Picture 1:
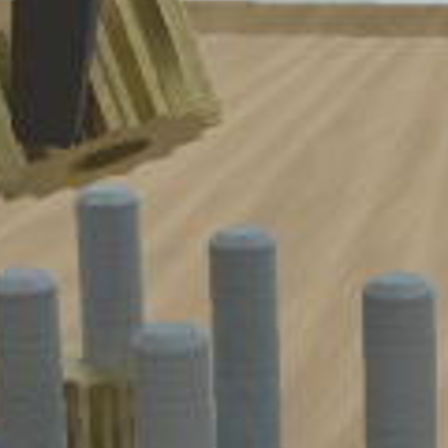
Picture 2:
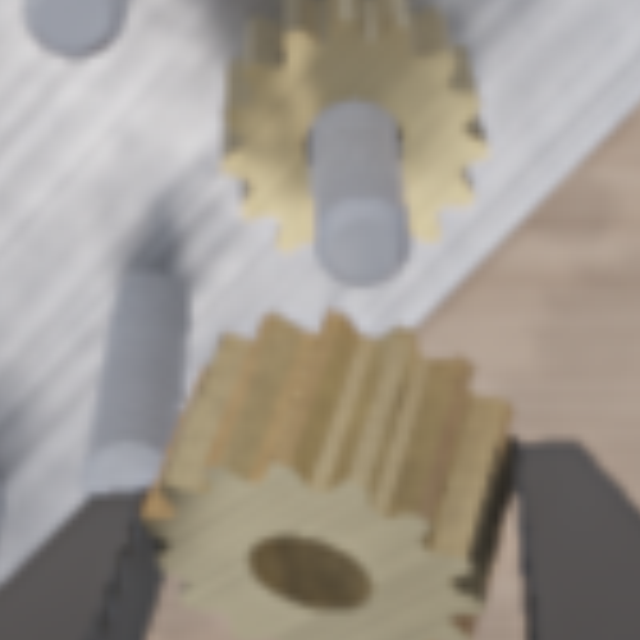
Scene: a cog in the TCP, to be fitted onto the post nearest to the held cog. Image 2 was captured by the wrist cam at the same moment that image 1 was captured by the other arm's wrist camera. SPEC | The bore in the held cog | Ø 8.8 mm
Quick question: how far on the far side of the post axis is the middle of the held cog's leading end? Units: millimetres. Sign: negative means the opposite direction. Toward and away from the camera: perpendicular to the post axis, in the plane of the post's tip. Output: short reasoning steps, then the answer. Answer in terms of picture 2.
Picture 2: leading end at [360, 420], post at [363, 249]
Picture 1: leading end at [109, 156], post at [169, 327]
Let g be the gap along the axis, d the offset away from picture 2's camera, and s the offset to the right in picture 2
s ≈ -1.3 mm
In picture 2 it looks 12.0 mm out along the axis: 0.42 g + 0.91 d + 0.01 s = 12.0
In picture 1 it looks 17.0 mm out along the axis: 0.96 g + 0.05 d - 0.27 s = 17.0
Solving: g = 17.1 mm, d = 5.3 mm
=> 5.3

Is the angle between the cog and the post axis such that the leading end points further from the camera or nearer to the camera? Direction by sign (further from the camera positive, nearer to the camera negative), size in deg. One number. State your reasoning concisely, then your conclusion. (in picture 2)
Leading end at [360, 420]
10 mm back along its center line: [322, 535]
If it were straight, that would be at [365, 494]
The difference has a component of 46.7 px further from the camera
At about 12.77 px/mm, that's 46.7 / 12.77 = 3.7 mm
Its back end leans asin(3.7 / 10) = 22° that way, so its leading end points nearer to the camera
=> -22

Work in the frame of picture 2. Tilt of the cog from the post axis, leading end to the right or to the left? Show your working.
Leading end at [360, 420]
10 mm back along its center line: [322, 535]
If it were straight, that would be at [365, 494]
The difference has a component of 46.8 px to the left
At about 14.94 px/mm, that's 46.8 / 14.94 = 3.1 mm
Its back end leans asin(3.1 / 10) = 18° that way, so its leading end points to the right
=> Right
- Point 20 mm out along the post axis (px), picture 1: [160, 128]
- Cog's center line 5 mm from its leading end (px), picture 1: [91, 108]
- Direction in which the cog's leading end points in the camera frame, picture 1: [0.35, 0.93, -0.09]
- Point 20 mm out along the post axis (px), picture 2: [374, 371]
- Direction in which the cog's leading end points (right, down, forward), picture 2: [0.22, -0.70, 0.68]
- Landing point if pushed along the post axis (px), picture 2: [352, 313]
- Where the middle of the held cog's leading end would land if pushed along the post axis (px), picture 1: [117, 323]

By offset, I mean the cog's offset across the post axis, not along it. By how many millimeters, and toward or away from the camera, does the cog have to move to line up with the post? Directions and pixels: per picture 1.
2.4 mm toward the camera.

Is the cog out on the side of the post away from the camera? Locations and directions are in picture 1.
Yes

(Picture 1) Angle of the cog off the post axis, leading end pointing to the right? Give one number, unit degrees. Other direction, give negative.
17

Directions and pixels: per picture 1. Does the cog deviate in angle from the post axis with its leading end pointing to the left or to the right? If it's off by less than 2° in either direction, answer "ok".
Right
